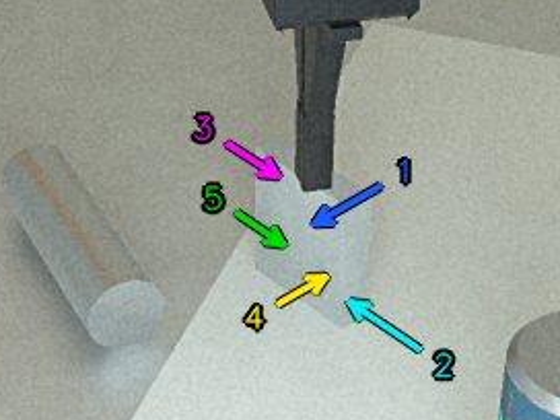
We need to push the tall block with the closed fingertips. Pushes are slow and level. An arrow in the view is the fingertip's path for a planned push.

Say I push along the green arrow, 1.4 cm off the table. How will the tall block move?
It slides along with almost no turn.
